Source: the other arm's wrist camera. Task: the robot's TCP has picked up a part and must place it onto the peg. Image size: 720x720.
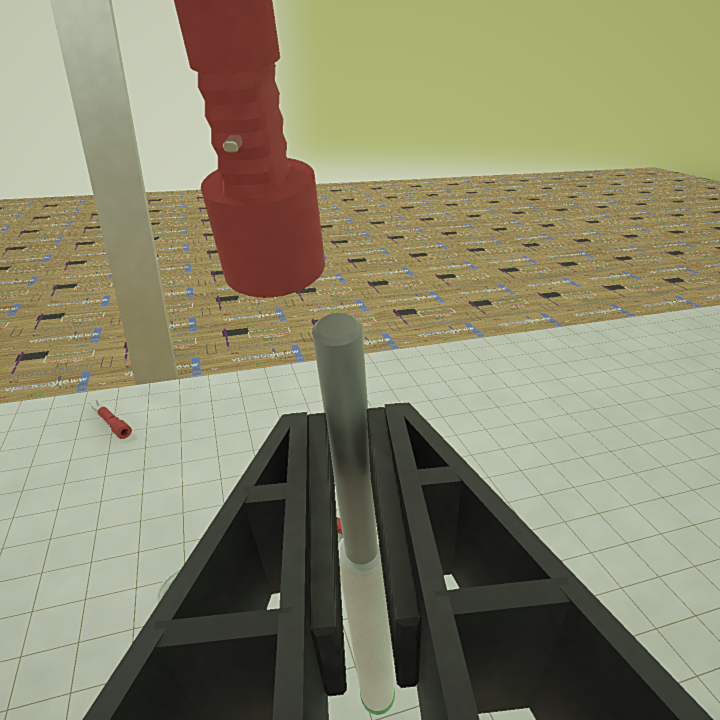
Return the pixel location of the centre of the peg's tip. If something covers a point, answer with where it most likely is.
(336, 325)
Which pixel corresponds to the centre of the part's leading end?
(275, 269)
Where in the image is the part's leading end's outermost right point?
(325, 262)
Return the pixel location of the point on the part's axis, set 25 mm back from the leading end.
(231, 39)
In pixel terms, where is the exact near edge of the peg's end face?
(339, 337)
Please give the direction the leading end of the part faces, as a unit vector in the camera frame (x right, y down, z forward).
[0.06, 0.74, 0.67]
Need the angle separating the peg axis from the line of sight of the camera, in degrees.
52°
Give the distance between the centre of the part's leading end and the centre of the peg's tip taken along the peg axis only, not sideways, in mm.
2.8 mm
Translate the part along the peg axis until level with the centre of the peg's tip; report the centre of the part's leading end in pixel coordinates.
(278, 288)
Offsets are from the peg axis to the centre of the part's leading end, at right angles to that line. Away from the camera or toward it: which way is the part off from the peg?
away
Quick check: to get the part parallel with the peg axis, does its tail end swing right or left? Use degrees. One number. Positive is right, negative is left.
0
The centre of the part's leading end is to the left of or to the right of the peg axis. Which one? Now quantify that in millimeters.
left, 6.2 mm
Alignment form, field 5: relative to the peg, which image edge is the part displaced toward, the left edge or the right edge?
Left edge
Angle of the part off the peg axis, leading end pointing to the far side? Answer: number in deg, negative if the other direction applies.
0
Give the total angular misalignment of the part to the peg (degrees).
0°
